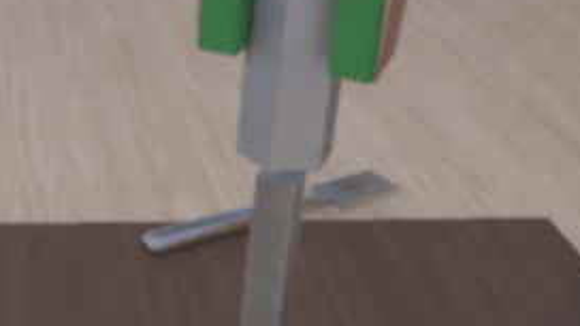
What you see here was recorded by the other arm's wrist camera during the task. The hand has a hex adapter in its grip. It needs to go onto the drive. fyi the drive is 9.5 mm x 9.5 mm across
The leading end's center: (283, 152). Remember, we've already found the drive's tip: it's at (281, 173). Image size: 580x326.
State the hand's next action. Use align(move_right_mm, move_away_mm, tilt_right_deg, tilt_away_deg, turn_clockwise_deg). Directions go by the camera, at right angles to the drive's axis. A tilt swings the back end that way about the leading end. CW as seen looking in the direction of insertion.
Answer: align(0.0, 0.0, 0, 0, 0)
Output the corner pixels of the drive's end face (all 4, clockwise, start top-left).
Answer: (267, 160), (307, 169), (295, 187), (255, 177)
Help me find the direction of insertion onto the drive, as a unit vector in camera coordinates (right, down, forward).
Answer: [-0.06, 0.92, 0.38]
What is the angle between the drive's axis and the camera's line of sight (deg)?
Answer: 63°
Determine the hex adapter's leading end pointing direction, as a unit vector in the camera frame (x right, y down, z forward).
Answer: [-0.06, 0.92, 0.38]
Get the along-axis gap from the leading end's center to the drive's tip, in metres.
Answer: 0.0055 m
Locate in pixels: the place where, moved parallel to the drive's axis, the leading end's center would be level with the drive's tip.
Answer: (281, 173)
